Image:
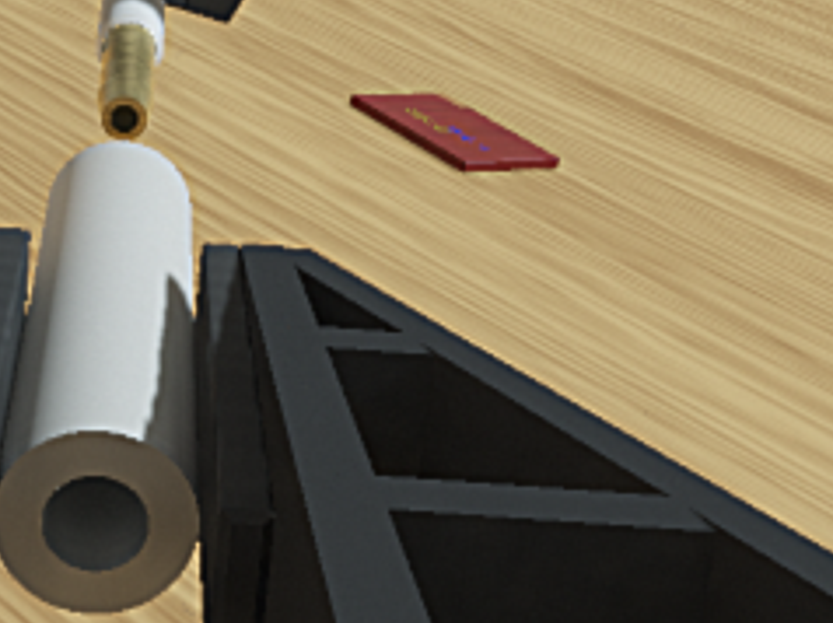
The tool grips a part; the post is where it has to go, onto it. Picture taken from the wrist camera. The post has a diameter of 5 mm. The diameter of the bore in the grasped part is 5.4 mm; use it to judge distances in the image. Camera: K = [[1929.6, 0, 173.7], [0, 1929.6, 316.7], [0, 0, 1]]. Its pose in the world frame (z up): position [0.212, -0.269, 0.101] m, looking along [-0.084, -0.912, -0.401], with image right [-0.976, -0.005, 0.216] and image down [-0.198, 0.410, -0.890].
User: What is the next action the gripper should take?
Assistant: It's lined up and straight, so slide it straight on.
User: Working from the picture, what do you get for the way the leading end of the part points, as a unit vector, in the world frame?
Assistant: [0.00, -1.00, -0.03]
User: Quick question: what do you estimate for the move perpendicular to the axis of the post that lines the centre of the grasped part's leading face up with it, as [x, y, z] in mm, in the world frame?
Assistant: [0.1, 0.0, 0.1]
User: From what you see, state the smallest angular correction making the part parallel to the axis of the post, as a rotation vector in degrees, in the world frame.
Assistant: [0, 0, 0]
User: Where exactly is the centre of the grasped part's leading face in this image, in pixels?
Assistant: [119, 208]
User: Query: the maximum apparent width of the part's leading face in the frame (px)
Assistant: 142 px
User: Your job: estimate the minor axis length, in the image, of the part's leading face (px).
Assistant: 134 px
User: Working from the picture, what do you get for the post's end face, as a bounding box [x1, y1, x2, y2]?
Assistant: [101, 96, 147, 141]
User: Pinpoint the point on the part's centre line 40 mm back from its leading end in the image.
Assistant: [100, 453]
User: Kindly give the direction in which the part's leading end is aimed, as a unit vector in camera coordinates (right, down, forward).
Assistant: [0.00, -0.38, 0.93]
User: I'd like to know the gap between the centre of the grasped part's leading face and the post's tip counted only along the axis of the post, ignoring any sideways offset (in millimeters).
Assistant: 22.7 mm
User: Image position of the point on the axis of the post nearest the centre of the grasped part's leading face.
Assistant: [117, 207]
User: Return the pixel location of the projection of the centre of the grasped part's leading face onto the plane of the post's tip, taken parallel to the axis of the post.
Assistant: [125, 119]
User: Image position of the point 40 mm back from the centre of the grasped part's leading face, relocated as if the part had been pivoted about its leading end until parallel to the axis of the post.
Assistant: [101, 453]
